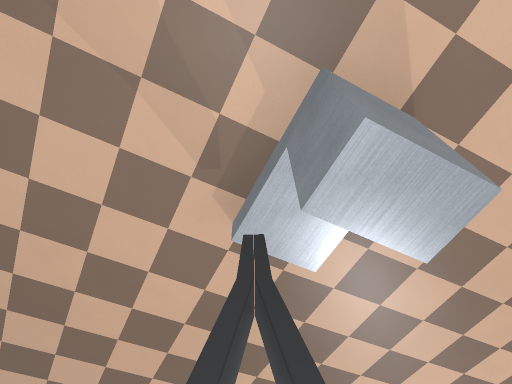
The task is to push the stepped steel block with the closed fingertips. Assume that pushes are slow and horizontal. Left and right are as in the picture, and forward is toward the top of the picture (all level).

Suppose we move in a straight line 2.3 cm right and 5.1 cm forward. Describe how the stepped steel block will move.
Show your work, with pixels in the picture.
The push goes from [253, 253] to [319, 142].
In the picture, it goes mostly up.
The center of mass is at [344, 174]. Projected to the push's height, it's at [349, 183].
The push's line passes left of the center of mass.
Pushing up, left of the center of mass, turns it clockwise.
Answer: It slides, and turns clockwise by about 35° (seen from above).

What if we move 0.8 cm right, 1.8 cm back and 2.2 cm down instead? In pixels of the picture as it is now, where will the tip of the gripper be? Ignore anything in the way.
[269, 251]

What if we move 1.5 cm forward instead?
[253, 225]

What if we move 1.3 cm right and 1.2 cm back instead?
[282, 273]

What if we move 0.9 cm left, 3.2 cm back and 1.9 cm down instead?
[235, 275]
